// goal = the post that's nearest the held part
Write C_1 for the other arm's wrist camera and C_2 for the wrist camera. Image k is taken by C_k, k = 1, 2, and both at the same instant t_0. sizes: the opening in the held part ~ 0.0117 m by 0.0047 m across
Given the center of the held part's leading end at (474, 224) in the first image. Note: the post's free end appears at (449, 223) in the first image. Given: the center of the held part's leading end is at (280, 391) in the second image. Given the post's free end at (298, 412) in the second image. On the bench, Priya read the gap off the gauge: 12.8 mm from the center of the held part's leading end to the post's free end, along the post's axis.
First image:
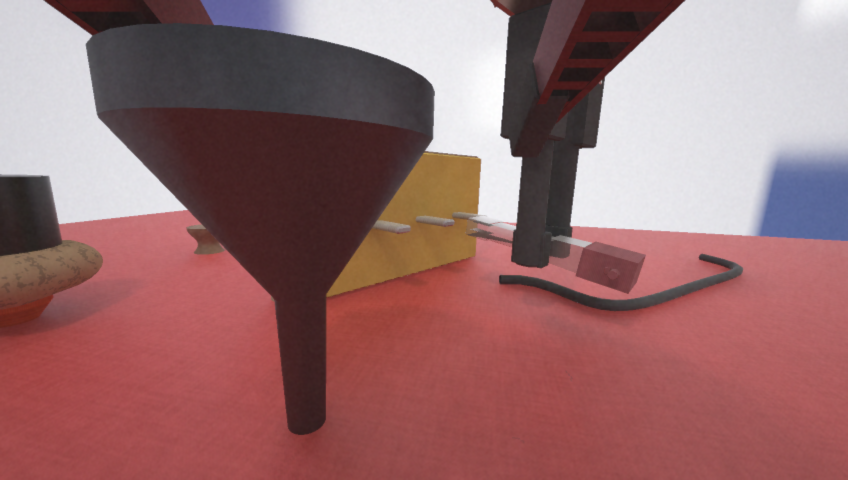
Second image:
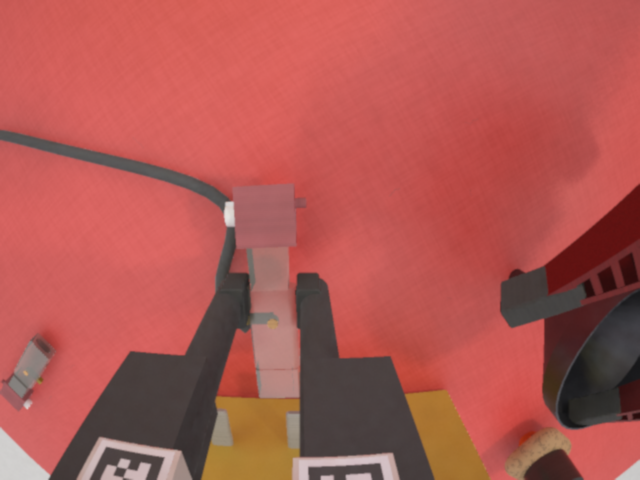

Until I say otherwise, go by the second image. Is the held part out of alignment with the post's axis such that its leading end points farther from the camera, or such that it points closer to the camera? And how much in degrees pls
8° closer
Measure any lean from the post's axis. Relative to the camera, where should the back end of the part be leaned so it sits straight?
Toward the camera
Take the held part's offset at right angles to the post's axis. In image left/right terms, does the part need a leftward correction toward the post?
No
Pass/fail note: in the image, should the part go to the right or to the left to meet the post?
To the right
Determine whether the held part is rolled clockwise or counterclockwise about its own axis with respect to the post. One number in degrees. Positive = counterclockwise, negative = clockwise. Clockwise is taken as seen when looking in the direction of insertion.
0
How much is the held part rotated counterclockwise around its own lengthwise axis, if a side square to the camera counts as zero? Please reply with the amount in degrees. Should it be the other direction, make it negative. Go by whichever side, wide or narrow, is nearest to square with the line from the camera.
-6
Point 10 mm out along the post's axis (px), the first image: (463, 225)
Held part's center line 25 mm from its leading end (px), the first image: (512, 236)
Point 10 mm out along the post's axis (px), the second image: (297, 396)
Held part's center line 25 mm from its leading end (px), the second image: (275, 339)
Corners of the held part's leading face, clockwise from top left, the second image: (261, 385), (300, 384), (300, 397), (259, 398)
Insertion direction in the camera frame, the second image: [-0.01, 0.95, 0.31]
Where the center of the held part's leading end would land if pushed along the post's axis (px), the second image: (281, 412)
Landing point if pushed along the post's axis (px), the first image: (457, 222)
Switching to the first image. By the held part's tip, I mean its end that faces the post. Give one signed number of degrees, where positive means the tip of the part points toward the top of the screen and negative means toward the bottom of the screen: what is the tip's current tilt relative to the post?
7
